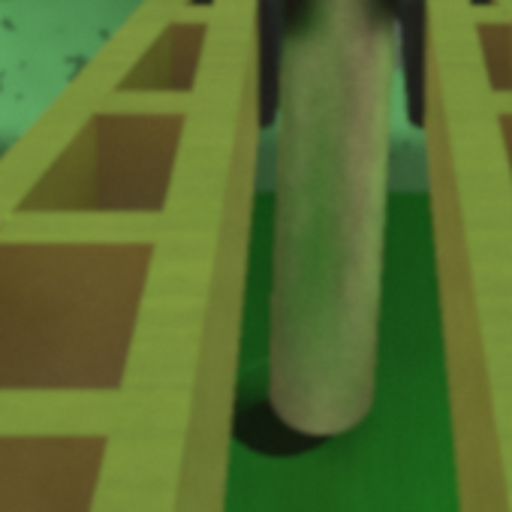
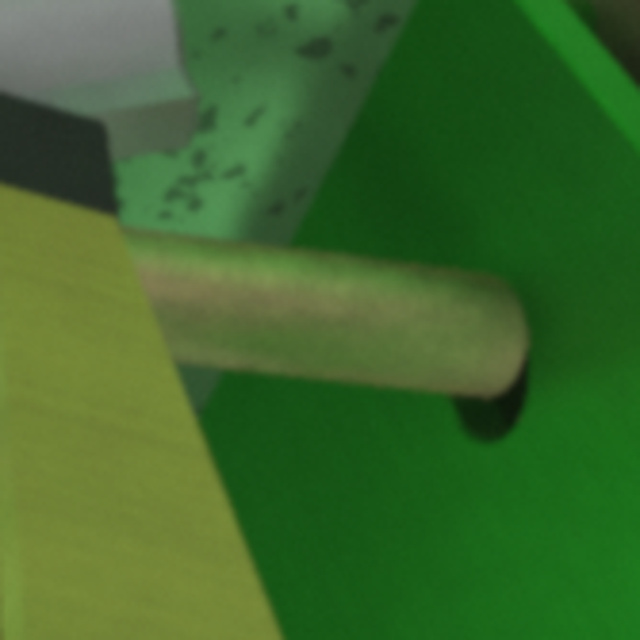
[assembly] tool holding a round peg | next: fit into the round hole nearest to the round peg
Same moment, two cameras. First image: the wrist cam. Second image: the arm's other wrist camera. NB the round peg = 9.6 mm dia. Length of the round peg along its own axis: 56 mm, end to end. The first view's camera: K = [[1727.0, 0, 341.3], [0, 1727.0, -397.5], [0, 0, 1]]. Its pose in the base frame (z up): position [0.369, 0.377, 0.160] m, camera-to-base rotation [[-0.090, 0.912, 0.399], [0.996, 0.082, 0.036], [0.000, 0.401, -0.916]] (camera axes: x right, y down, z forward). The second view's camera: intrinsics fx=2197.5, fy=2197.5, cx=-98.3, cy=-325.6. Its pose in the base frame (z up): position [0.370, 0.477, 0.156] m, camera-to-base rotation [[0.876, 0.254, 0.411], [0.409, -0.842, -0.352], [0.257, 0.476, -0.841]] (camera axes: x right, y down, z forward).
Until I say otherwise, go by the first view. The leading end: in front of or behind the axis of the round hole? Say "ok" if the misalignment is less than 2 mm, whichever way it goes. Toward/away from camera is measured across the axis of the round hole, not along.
ok
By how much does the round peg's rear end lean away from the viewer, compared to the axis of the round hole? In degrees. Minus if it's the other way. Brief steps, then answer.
If it were straight, the round peg would be seen about 42° from end-on
It's seen about 42° from end-on
Its rear end leans 42 - 42 = 0°
Answer: 0
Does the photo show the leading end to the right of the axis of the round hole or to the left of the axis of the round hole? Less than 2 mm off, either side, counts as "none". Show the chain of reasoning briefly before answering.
Leading end at (320, 400), round hole at (282, 404)
Gap along the axis ≈ 0.3 mm
Pushed straight in, it lands at (320, 403)
Its miss has a component of 37.9 px to the right
Scale that way ≈ 10.63 px/mm
Offset = 37.9 / 10.63 = 3.6 mm
Answer: right
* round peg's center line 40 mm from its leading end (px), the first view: (337, 55)
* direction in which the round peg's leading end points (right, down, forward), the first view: [-0.04, 0.92, 0.40]
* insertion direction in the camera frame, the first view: [0.00, 0.92, 0.40]
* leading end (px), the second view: (497, 336)
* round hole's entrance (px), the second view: (482, 370)
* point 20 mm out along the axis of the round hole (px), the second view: (280, 355)
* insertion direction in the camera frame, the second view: [0.91, 0.18, 0.38]
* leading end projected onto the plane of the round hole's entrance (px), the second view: (500, 336)
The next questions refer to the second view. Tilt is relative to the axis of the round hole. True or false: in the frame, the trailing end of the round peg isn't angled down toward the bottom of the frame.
True
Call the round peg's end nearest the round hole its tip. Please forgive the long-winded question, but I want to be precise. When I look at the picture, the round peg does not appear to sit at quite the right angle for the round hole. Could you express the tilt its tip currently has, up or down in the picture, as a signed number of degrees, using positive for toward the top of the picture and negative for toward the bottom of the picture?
-2°
